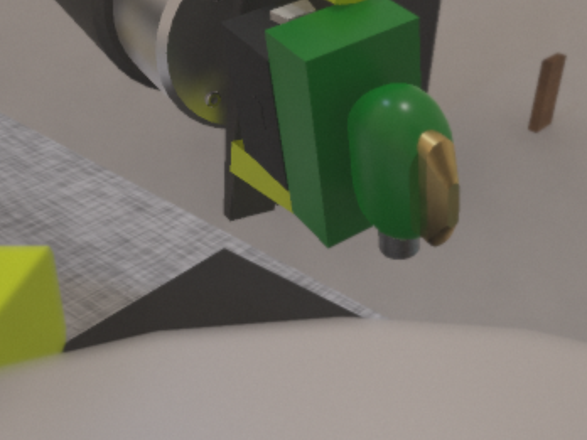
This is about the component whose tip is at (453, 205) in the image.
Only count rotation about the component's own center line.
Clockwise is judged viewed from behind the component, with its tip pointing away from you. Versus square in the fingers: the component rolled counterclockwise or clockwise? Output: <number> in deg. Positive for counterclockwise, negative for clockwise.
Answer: -13
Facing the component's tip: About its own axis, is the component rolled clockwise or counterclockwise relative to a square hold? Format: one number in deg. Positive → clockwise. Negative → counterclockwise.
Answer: -13
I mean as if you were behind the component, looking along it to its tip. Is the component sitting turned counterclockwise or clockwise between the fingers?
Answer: Clockwise
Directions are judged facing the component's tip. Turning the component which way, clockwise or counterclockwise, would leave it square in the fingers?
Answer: Clockwise
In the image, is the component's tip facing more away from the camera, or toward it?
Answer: Toward
